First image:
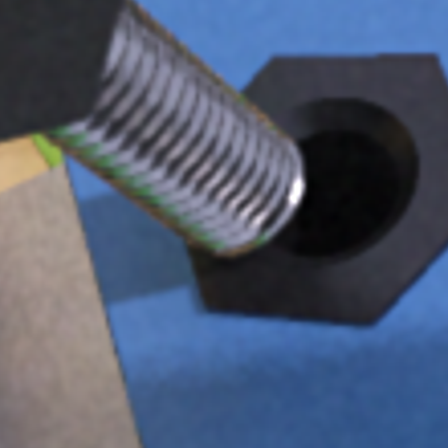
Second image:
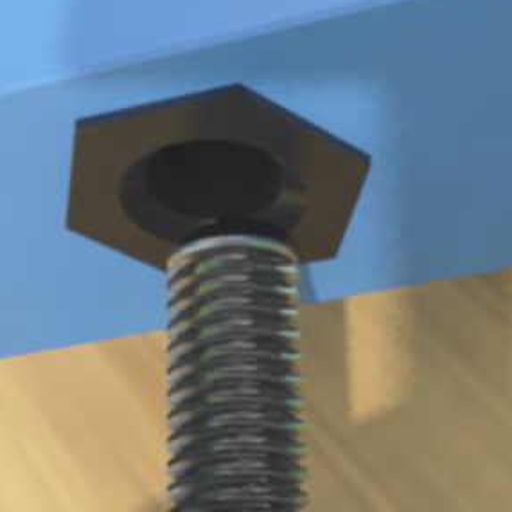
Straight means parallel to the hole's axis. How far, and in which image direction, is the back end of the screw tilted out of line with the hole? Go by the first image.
12° to the left
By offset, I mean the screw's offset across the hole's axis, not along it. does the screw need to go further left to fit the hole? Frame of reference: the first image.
no
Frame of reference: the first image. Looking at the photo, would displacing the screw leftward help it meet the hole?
No
